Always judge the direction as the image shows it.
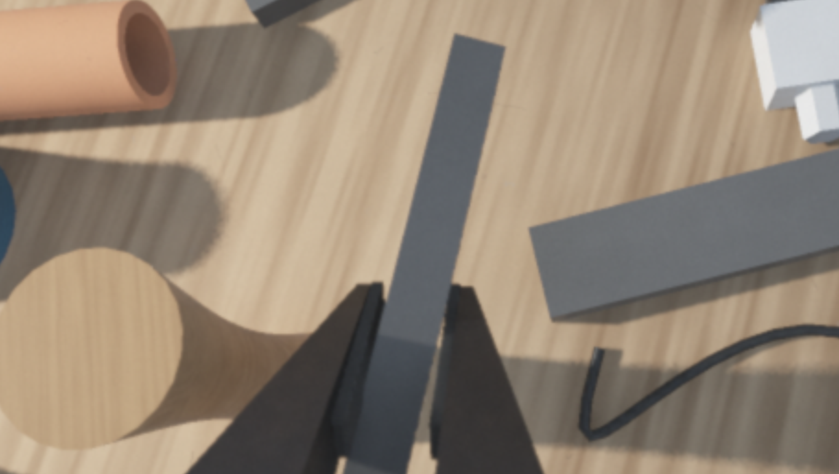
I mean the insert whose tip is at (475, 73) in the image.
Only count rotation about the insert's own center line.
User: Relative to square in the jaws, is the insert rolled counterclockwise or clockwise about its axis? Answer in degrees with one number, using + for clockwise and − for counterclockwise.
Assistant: 6.2
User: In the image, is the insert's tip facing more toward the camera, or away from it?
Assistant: Away
